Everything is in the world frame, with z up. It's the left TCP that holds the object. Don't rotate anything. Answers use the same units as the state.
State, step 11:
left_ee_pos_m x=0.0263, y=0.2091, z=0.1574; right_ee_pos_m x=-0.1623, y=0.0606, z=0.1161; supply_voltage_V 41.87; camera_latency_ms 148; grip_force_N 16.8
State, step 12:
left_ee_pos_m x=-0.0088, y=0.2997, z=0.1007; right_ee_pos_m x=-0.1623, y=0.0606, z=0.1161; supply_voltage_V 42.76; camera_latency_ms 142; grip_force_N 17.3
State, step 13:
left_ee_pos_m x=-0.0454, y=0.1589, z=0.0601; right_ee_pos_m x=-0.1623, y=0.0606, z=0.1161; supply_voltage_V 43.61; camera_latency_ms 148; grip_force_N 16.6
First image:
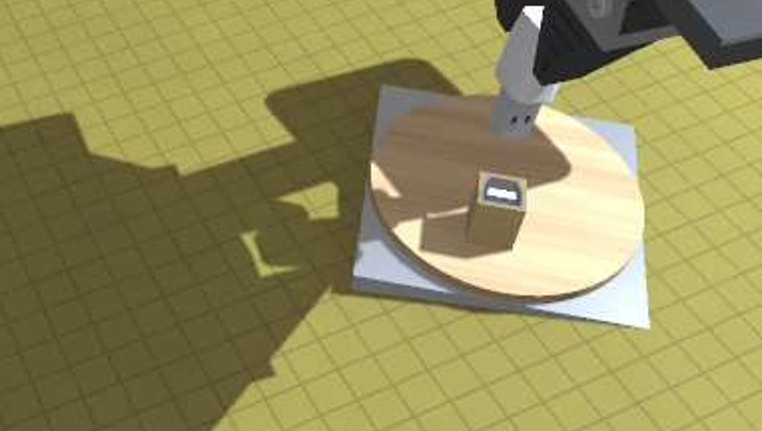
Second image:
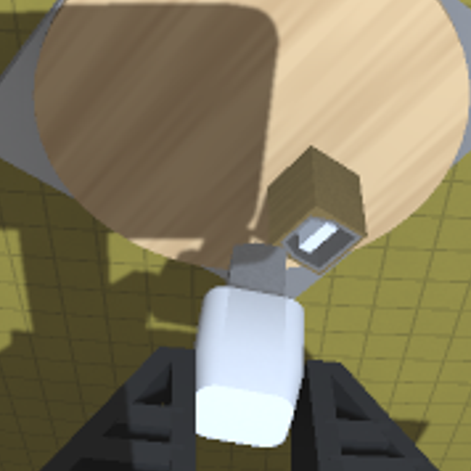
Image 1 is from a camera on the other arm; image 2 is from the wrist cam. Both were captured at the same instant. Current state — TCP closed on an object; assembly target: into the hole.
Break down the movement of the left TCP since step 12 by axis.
x=-0.0366, y=-0.1408, z=-0.0406
